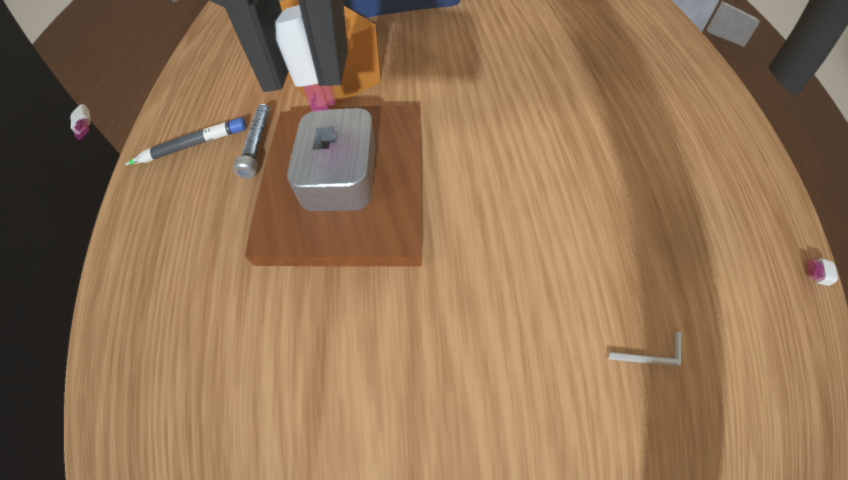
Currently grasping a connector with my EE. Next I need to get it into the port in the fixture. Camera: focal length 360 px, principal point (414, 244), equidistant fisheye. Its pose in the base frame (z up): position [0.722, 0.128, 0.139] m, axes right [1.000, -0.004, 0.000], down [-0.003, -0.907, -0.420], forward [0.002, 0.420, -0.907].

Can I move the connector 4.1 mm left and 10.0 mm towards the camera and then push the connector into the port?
Not yet. Swing the connector's rear end 4 degrees right and 6 degrees towards the camera, pivoting on its tip. Then make that move, and guide it straight in.

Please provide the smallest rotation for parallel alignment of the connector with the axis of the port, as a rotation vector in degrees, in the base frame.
[4, 6, 0]

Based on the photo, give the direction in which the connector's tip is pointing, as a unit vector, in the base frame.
[0.10, -0.07, -0.99]

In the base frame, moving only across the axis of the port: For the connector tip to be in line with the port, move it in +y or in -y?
-y

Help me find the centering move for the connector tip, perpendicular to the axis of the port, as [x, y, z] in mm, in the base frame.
[-0.5, -10.8, 0.0]

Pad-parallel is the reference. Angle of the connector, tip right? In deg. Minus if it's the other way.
6
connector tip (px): (322, 102)
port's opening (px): (322, 138)
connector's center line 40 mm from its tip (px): (293, 18)
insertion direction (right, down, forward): [0.00, 0.42, 0.91]
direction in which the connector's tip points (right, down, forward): [0.10, 0.48, 0.87]
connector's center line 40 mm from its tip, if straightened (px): (302, 20)
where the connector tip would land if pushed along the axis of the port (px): (327, 119)
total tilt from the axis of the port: 7 degrees
